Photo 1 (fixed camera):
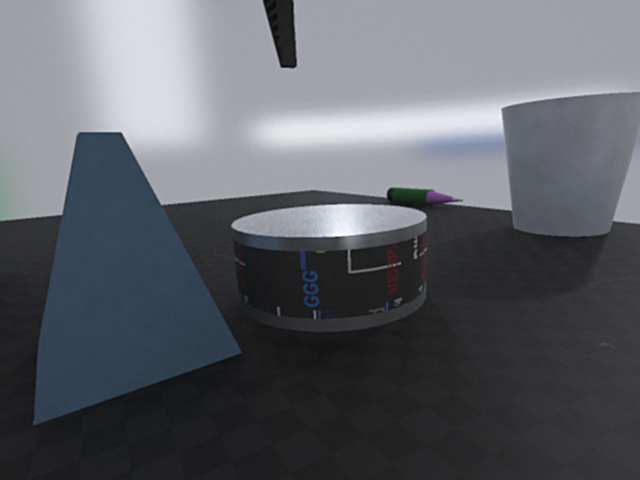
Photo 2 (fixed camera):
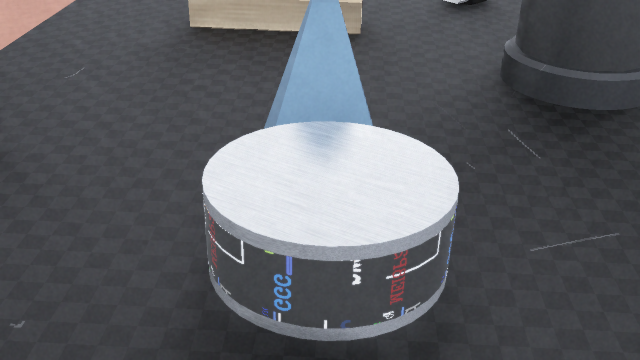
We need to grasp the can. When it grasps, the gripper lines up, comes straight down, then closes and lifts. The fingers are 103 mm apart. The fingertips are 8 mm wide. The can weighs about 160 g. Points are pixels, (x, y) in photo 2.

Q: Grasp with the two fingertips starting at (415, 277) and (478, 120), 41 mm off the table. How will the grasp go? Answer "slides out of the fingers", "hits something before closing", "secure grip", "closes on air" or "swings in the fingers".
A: closes on air
